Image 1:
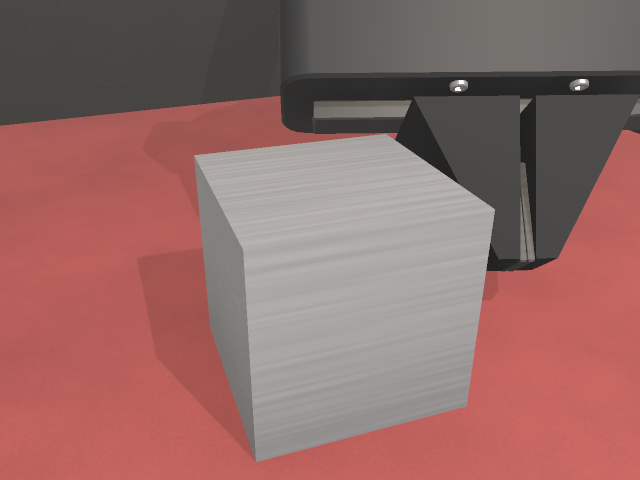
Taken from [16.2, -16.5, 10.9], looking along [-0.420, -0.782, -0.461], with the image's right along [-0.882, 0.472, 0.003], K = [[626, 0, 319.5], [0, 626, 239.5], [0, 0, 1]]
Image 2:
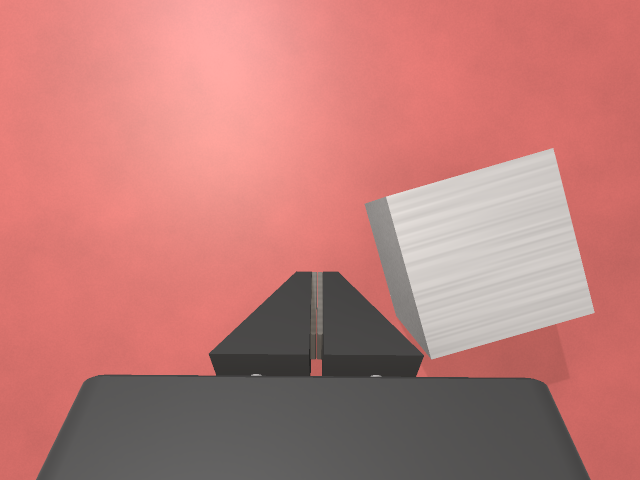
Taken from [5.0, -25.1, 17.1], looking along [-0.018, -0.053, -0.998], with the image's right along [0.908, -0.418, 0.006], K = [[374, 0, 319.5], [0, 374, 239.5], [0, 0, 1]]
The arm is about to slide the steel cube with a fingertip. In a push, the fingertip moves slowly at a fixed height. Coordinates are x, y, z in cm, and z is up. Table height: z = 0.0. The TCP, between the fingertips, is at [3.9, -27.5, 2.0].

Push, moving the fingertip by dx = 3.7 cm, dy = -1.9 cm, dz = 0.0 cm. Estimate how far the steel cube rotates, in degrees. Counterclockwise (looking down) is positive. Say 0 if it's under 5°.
38

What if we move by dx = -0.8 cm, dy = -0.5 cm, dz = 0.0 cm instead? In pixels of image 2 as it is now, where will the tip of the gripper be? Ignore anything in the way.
[303, 304]

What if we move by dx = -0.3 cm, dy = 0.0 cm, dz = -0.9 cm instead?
[310, 285]
